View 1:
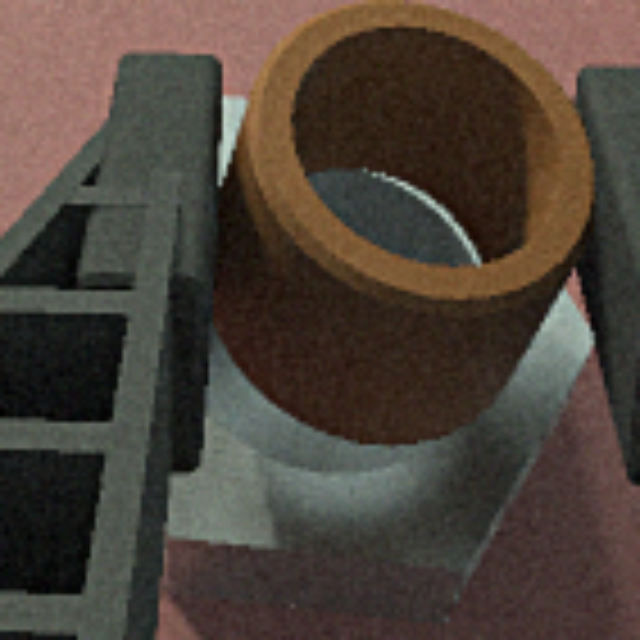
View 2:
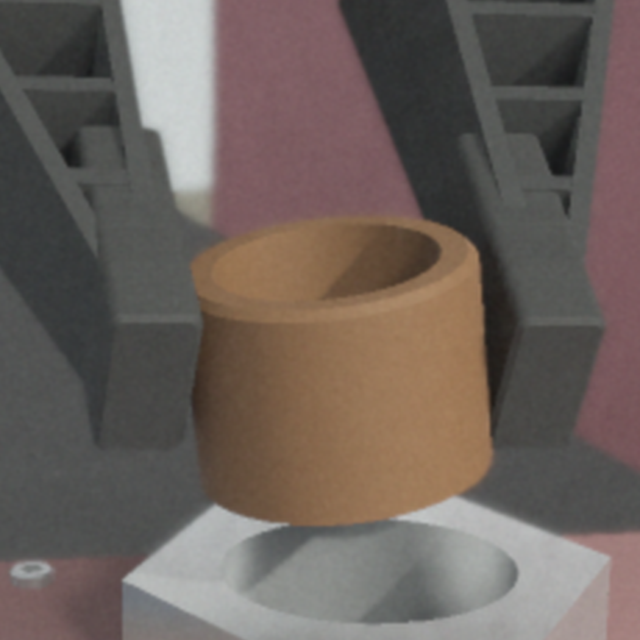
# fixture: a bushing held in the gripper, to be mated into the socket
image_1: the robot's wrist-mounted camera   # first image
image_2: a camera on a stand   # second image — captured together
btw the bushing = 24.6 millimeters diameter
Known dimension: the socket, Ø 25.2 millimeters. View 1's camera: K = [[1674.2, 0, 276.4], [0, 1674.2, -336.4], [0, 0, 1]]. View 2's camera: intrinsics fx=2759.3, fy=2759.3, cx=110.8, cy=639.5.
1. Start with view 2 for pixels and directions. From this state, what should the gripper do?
Tilt the bushing's rear end 6° right and 4° to the far side, pivoting on its bottom. Move the bushing 2 mm right and 2 mm to the near side. Then slide it straight in.

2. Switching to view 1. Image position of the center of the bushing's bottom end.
(365, 280)

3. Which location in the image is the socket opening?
(330, 308)

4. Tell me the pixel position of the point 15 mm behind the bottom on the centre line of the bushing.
(416, 164)

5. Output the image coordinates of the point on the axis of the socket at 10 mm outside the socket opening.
(344, 243)

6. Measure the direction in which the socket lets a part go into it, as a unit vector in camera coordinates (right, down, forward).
[-0.08, 0.74, 0.67]

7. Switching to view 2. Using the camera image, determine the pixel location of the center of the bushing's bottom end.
(345, 465)

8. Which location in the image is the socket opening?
(368, 568)

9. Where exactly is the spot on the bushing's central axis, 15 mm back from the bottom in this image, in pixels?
(329, 296)

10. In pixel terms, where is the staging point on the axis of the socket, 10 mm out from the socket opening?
(371, 456)

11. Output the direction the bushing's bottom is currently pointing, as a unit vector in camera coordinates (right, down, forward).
[0.12, 0.89, 0.44]

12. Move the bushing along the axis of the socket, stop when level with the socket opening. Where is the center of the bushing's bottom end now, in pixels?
(343, 561)

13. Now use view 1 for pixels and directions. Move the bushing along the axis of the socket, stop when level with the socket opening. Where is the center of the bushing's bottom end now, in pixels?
(352, 335)

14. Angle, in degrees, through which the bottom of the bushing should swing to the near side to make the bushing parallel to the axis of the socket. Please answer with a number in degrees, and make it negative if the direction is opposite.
-4

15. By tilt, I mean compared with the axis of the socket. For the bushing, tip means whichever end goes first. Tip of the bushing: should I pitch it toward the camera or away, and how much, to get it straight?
Away, 4°
